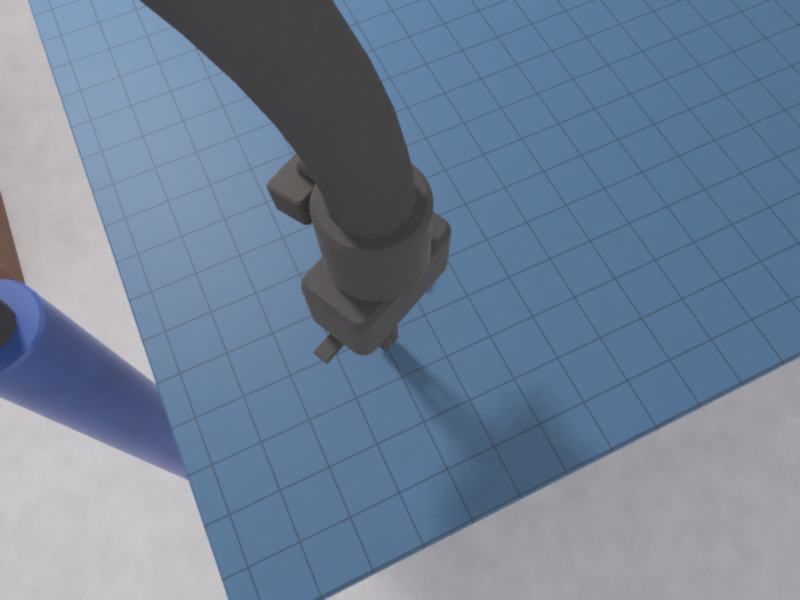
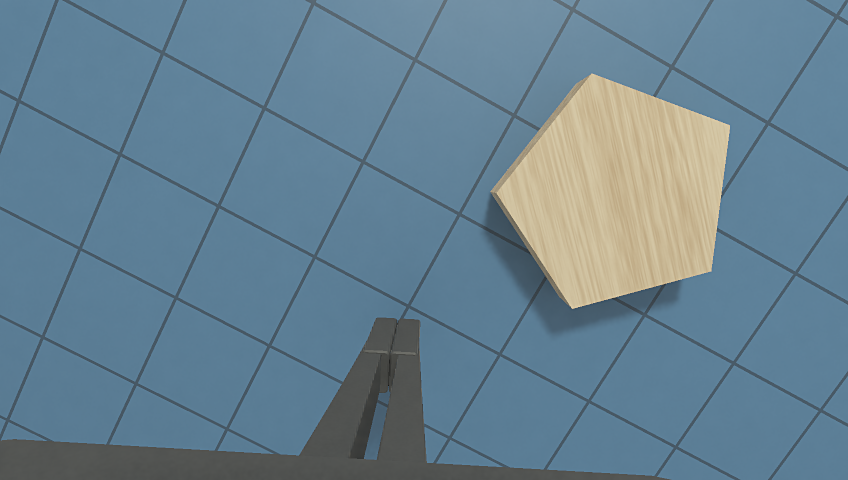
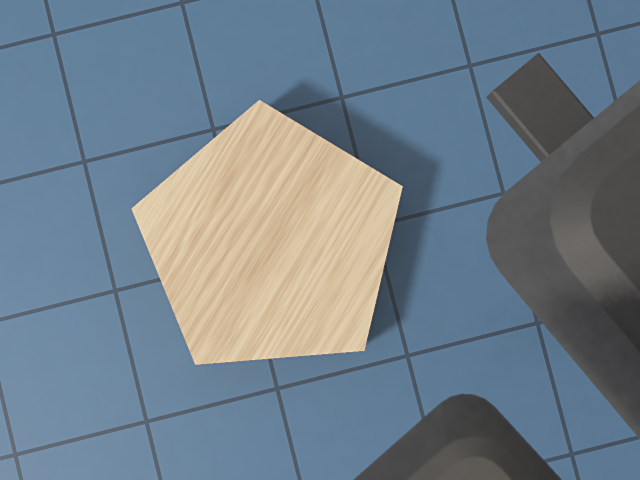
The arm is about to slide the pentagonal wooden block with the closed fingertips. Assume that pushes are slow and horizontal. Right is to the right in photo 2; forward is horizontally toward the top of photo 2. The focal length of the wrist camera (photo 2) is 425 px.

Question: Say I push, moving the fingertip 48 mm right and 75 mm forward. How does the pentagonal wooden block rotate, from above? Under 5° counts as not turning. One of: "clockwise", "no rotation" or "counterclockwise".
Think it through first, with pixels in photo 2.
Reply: The push goes from (397, 335) to (534, 129).
In photo 2, it goes mostly up.
The center of mass is at (610, 196).
The push's line passes left of the center of mass.
Pushing up, left of the center of mass, turns it clockwise.
Answer: clockwise
